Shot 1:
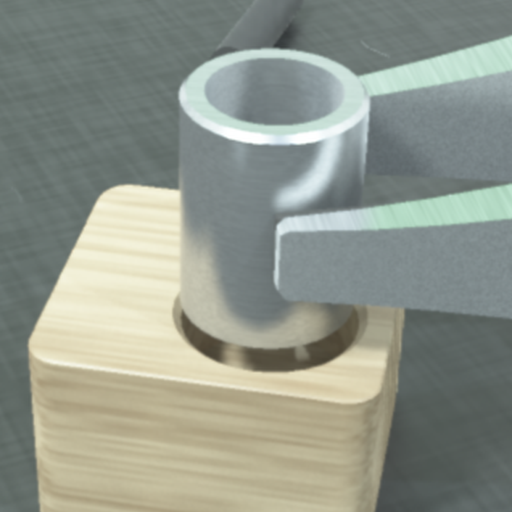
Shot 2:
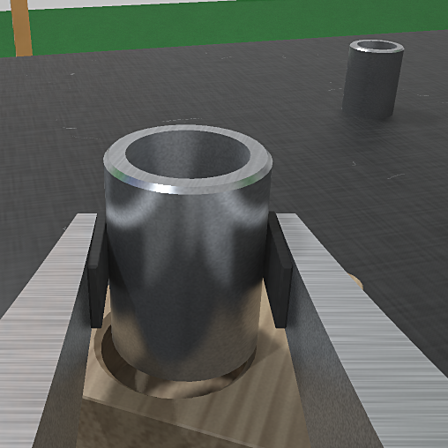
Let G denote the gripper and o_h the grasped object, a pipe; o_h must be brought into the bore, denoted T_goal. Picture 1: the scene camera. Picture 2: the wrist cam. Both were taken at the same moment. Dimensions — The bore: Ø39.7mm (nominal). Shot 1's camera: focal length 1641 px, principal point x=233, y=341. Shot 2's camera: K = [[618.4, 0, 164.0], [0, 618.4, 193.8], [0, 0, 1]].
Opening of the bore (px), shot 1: x=270, y=312
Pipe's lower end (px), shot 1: x=267, y=295
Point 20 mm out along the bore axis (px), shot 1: x=273, y=236
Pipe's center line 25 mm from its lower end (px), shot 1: x=270, y=199
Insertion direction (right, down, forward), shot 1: [-0.02, 0.80, 0.60]
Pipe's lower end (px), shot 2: x=184, y=329
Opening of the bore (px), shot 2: x=175, y=338
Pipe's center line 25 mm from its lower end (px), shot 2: x=186, y=249
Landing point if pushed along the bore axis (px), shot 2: x=184, y=337
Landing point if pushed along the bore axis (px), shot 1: x=266, y=305
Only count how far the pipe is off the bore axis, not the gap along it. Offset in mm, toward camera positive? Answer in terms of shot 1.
-2.4 mm
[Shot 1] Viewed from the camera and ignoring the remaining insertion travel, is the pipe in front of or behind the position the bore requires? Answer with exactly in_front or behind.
behind
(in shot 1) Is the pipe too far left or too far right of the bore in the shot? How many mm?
Left, 0.8 mm
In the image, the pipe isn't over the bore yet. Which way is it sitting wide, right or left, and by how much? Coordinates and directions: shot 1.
Left, 0.8 mm
